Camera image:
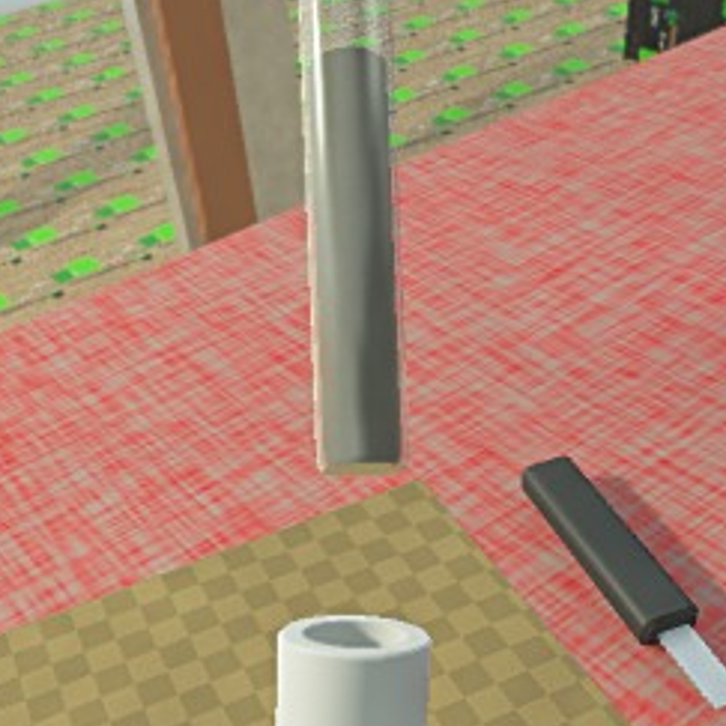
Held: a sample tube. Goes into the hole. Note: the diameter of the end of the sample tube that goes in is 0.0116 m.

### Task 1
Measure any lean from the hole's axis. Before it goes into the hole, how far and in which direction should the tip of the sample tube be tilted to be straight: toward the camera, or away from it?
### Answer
15° away from the camera
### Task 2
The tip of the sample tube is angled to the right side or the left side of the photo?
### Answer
It is angled to the right side.
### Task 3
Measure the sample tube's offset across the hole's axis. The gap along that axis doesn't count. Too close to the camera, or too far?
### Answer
Too far.
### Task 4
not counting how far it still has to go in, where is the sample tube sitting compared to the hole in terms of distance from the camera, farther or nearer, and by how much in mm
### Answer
farther, 4.0 mm
